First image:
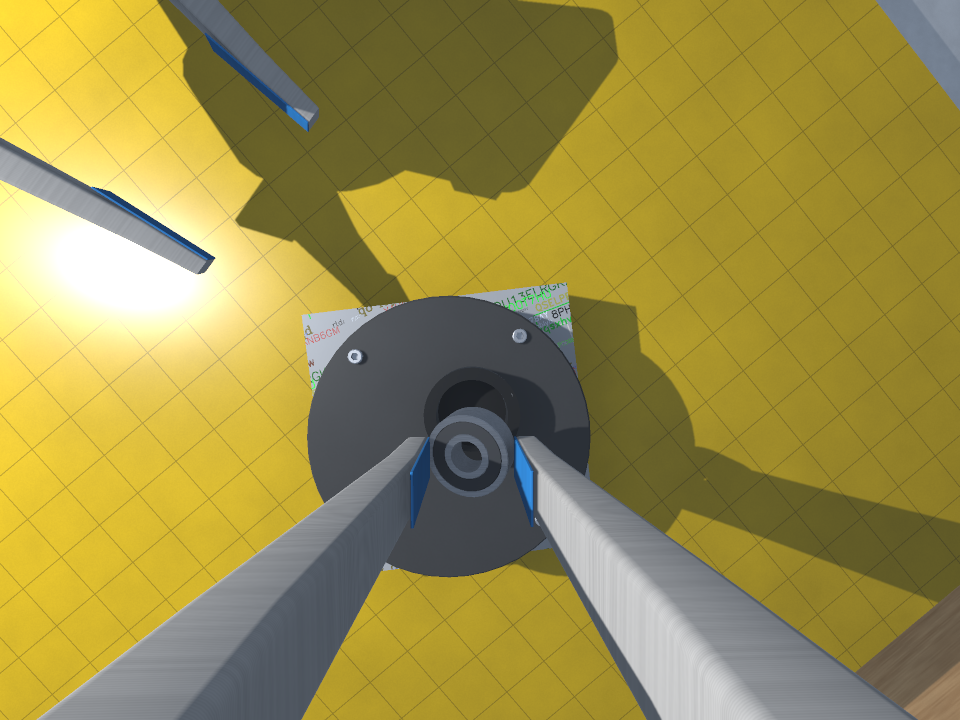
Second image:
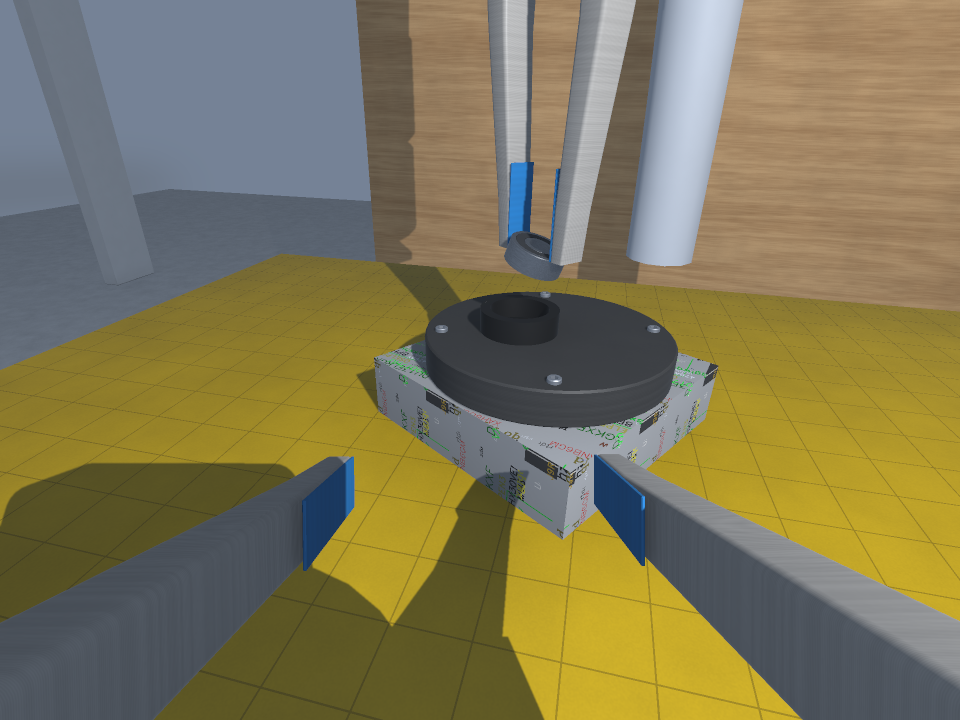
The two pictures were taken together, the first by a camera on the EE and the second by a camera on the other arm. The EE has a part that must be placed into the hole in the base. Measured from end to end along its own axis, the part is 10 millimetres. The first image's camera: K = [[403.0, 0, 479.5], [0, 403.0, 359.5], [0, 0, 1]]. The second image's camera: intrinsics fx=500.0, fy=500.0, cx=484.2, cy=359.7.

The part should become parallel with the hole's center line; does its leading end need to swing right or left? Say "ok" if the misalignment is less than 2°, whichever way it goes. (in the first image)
left
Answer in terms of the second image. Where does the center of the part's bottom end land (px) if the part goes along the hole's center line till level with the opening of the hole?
[529, 304]
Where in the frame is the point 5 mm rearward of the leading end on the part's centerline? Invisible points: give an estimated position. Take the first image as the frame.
[471, 451]
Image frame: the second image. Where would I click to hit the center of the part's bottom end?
[531, 264]
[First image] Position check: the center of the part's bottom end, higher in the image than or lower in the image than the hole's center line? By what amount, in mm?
lower, 7 mm
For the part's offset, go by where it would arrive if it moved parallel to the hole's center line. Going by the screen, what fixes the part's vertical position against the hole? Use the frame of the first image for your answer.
Bring it higher
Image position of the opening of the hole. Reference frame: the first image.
[472, 415]
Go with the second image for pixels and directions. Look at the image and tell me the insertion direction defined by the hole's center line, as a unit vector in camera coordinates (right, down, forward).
[-0.02, 0.90, 0.44]
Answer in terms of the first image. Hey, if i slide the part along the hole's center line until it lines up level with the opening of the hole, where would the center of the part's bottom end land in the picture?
[475, 433]
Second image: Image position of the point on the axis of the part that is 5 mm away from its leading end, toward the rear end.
[535, 255]
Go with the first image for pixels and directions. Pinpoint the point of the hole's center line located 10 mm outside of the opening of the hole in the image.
[472, 420]
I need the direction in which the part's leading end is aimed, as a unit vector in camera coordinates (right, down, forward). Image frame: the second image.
[-0.31, 0.76, 0.57]
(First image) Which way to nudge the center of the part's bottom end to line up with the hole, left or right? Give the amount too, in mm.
left, 1 mm
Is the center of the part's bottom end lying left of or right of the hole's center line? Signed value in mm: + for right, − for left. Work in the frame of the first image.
1
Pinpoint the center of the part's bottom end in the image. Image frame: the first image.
[475, 445]
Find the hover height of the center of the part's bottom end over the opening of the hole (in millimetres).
19 mm
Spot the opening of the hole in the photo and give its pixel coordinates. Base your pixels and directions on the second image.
[519, 307]
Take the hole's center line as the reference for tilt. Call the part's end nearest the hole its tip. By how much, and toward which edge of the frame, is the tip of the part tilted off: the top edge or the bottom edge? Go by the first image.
7.4° toward the top edge
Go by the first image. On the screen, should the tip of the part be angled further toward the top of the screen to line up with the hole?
No
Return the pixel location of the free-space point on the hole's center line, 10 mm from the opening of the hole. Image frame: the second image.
[521, 287]
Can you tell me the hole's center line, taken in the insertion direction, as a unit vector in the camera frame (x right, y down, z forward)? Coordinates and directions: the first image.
[-0.02, -0.03, 1.00]
